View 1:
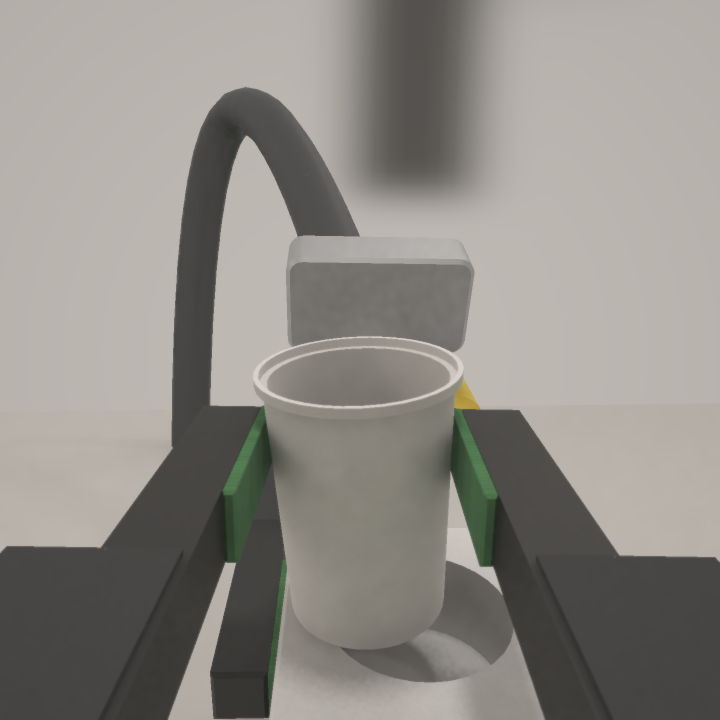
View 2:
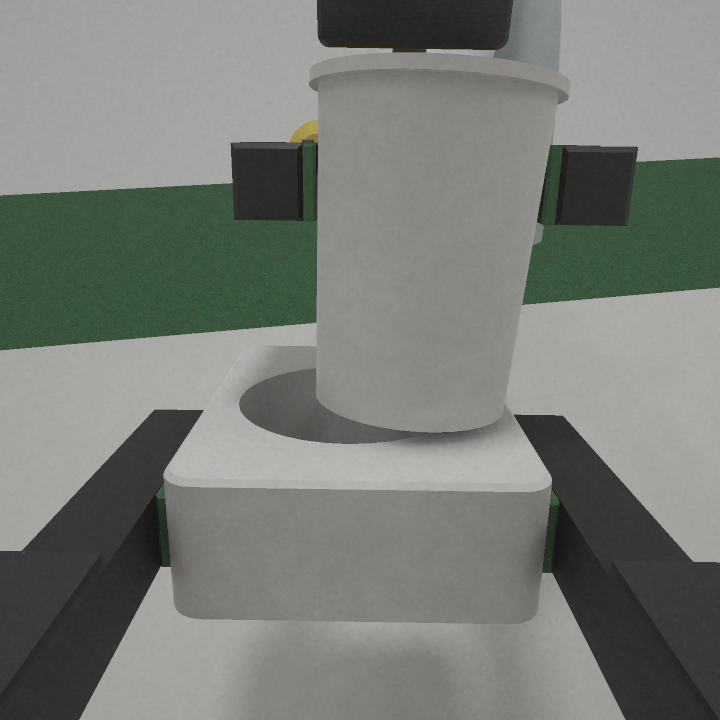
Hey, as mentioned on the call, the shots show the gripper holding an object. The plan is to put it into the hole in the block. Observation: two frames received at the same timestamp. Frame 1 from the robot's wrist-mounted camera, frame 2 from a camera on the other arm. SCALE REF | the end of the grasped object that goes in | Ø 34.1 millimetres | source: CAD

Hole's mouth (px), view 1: (418, 609)
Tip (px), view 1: (367, 592)
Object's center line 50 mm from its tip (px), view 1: (358, 386)
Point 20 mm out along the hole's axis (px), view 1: (421, 530)
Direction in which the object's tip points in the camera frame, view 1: [0.04, 0.95, 0.31]
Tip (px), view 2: (408, 397)
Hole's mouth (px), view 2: (349, 398)
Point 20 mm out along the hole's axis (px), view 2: (350, 295)
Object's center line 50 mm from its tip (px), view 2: (434, 107)
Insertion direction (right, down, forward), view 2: [-0.01, 0.96, 0.28]
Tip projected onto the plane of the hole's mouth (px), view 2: (408, 407)
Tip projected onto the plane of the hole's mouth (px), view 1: (367, 599)
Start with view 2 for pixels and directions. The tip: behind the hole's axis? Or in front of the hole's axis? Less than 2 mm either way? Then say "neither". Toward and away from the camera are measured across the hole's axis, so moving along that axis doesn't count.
In front
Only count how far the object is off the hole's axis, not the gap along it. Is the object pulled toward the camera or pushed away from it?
pulled
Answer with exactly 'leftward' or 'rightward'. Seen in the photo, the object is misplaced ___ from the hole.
rightward
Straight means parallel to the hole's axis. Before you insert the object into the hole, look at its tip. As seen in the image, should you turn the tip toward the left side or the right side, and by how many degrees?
The right side, 3 degrees
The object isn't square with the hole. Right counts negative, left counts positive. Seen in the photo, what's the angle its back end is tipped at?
-3°
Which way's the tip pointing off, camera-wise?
Toward the camera.
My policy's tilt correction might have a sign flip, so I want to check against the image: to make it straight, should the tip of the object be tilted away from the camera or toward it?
The tip should be tilted away from the camera.
